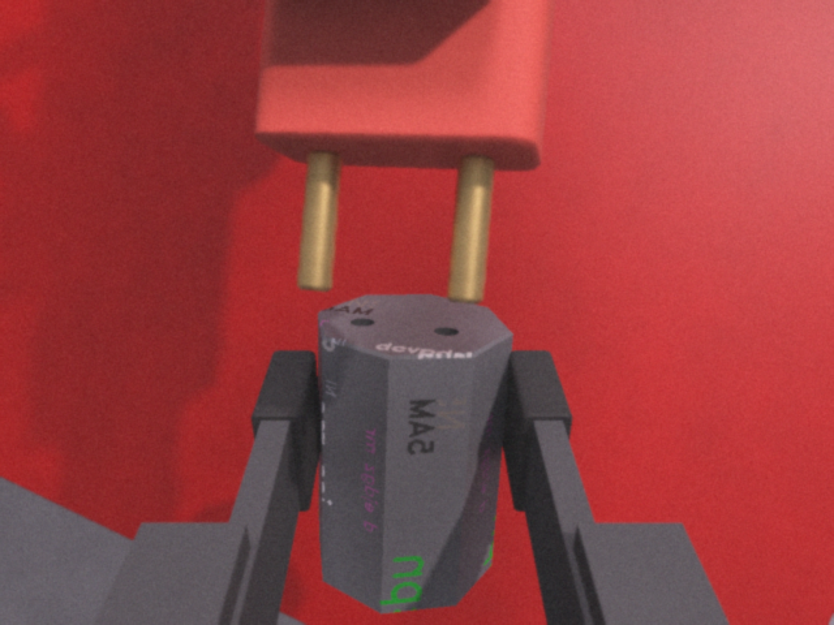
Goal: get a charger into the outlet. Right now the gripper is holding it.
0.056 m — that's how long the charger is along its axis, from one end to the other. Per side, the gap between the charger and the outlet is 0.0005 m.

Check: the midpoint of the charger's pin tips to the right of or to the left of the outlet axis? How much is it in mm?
left, 2.8 mm
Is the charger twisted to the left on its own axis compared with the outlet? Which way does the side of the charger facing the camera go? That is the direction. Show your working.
Across its tip, its midline runs from [298, 289] to [482, 304]
Matched to the outlet, that would run from [296, 289] to [482, 304]
So it's rolled about 3° to the left
Final answer: yes
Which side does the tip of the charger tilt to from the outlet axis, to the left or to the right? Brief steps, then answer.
Tip at [387, 296]
30 mm back along its center line: [408, 48]
If it were straight, that would be at [395, 27]
The difference has a component of 13.1 px to the right
At about 8.82 px/mm, that's 13.1 / 8.82 = 1.5 mm
Its rear end leans asin(1.5 / 30) = 3° that way, so its tip points to the left
Final answer: left
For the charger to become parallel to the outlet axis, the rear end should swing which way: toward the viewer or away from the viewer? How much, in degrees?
toward, 18°
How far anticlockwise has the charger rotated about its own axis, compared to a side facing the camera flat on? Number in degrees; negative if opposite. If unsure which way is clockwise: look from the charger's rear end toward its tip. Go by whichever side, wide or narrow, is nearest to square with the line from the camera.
-16
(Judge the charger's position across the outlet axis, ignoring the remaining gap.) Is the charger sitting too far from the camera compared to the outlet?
No
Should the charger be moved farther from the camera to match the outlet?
Yes
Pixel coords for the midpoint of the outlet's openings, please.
[403, 326]
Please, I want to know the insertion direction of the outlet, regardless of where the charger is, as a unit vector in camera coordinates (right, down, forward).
[-0.04, 0.95, 0.32]
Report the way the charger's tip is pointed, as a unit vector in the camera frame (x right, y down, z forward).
[-0.09, 1.00, 0.01]
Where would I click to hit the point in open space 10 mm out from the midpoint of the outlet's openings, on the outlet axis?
[405, 283]
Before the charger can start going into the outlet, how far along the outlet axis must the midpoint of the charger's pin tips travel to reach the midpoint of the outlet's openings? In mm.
25.6 mm
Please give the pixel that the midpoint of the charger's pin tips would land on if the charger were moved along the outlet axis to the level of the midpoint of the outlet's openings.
[381, 480]
